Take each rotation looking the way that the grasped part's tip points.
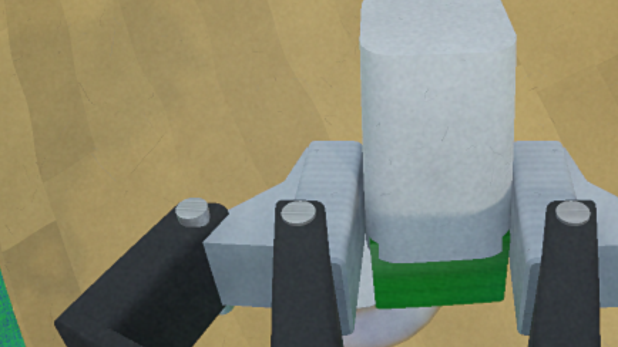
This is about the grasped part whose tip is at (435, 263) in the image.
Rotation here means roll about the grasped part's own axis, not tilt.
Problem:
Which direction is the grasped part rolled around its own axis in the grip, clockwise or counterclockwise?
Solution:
counterclockwise
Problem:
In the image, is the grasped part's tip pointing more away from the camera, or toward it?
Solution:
away
